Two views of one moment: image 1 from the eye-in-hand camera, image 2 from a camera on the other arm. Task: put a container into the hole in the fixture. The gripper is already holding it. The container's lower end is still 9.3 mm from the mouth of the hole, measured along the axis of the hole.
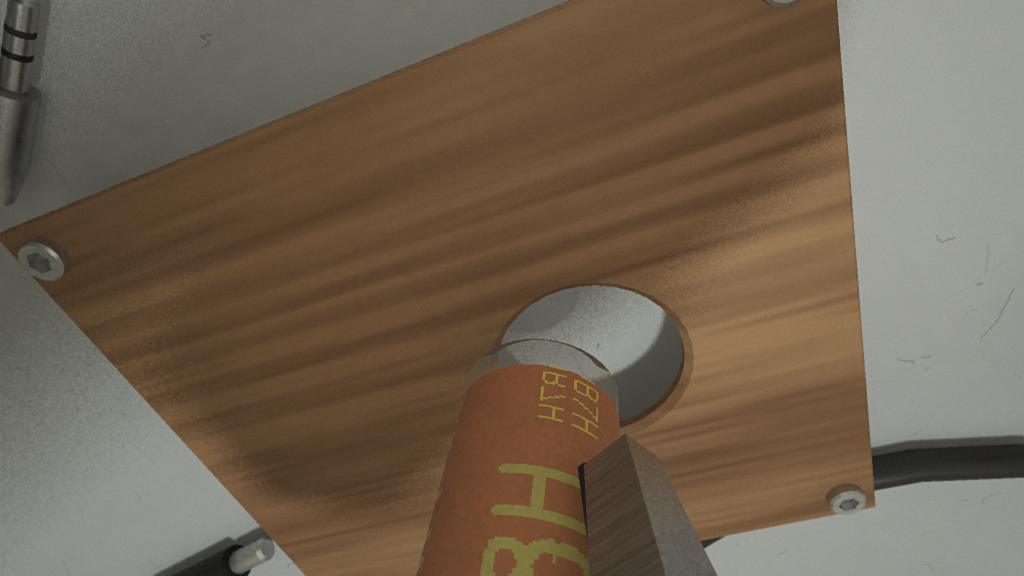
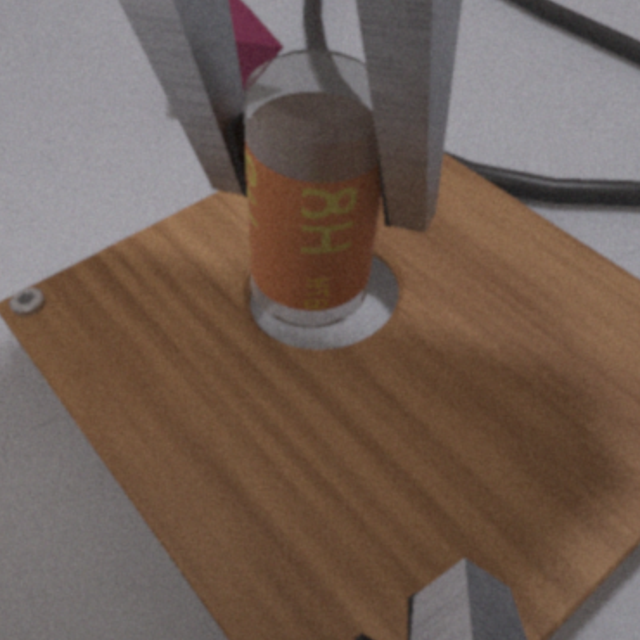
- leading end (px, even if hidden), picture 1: (543, 384)
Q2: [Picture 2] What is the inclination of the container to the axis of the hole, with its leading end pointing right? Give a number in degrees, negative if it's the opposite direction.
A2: -7
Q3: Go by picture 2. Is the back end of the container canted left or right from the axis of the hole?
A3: right
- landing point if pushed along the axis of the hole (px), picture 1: (542, 346)
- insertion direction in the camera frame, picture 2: [0.02, 0.68, 0.73]
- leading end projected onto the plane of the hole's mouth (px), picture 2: (314, 321)
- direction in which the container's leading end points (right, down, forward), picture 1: [0.13, -0.60, 0.79]
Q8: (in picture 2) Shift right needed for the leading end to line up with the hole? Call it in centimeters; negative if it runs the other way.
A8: 0.28
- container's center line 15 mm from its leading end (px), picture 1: (532, 472)
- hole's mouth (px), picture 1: (590, 369)
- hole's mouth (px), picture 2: (324, 287)
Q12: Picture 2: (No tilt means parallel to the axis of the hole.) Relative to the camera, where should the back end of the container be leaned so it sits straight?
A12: Away from the camera
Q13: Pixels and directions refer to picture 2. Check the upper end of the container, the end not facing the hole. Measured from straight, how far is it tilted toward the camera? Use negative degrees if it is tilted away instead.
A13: 4°
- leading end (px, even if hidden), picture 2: (309, 288)
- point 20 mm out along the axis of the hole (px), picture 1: (603, 464)
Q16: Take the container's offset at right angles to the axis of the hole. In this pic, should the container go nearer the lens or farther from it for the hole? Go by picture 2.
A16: Farther
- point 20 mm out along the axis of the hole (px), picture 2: (314, 213)
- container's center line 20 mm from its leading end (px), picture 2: (313, 212)
